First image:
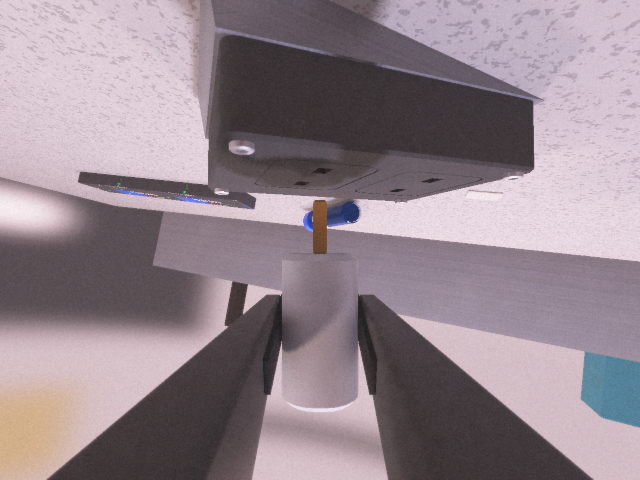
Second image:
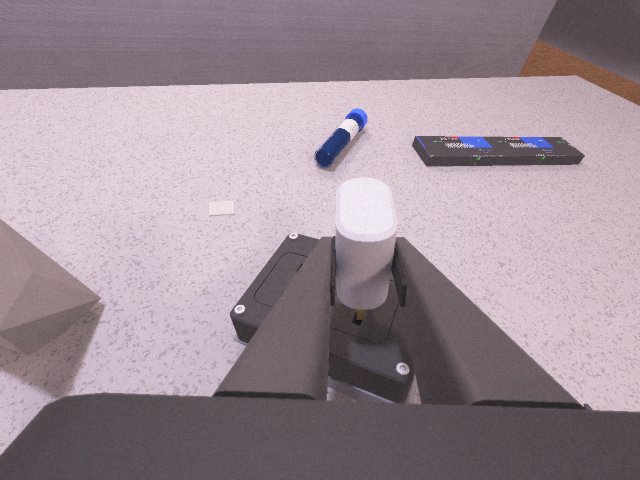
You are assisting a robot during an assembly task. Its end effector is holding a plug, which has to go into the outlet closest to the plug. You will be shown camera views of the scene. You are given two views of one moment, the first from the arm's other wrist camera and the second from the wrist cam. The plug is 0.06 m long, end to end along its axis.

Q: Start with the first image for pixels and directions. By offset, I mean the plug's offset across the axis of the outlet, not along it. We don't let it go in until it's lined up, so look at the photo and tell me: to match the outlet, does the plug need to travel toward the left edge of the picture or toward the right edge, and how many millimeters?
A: Toward the left edge, 3 mm

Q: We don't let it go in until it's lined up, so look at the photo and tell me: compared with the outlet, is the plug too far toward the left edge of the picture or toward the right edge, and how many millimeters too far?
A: Toward the right edge, 3 mm

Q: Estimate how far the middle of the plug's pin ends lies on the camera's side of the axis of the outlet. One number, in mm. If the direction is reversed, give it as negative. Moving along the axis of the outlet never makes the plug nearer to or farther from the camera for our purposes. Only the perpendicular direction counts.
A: 4

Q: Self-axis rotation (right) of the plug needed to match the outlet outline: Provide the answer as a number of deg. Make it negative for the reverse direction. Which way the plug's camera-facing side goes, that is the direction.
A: 21
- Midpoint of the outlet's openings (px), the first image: (310, 177)
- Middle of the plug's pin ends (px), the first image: (320, 206)
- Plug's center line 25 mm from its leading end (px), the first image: (320, 280)
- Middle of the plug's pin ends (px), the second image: (359, 297)
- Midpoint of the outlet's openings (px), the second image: (364, 303)
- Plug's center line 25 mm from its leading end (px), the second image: (361, 263)
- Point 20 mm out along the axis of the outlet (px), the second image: (366, 278)
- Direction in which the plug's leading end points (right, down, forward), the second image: [0.04, 0.74, 0.67]
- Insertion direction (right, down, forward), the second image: [0.04, 0.74, 0.67]
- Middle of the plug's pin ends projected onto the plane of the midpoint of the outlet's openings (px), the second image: (358, 309)
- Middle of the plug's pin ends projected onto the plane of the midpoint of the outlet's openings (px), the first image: (320, 175)
